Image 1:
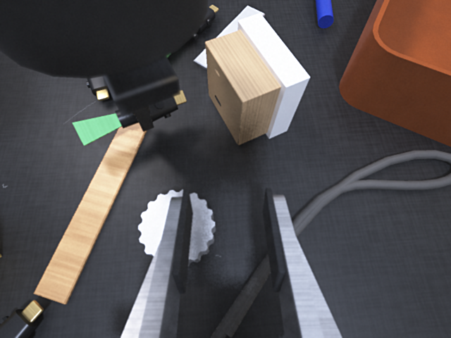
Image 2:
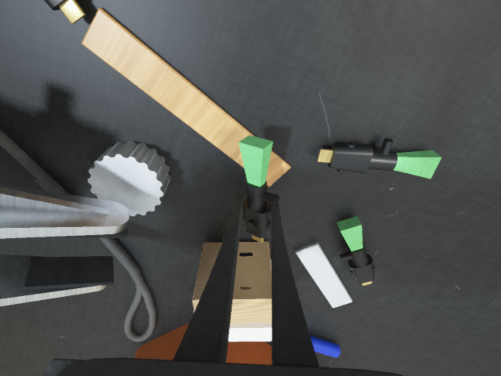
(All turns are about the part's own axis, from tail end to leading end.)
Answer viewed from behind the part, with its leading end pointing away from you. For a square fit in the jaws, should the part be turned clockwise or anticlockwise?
anticlockwise

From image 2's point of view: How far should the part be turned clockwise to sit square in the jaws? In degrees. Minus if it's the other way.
-30.7

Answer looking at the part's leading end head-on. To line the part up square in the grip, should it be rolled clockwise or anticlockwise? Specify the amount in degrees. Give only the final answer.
clockwise, 30.7°

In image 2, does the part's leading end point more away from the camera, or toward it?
away
